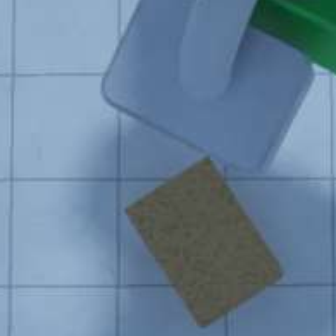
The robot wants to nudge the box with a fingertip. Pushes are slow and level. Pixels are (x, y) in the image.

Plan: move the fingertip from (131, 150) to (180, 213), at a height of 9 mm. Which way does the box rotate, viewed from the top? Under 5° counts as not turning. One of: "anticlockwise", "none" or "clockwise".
none
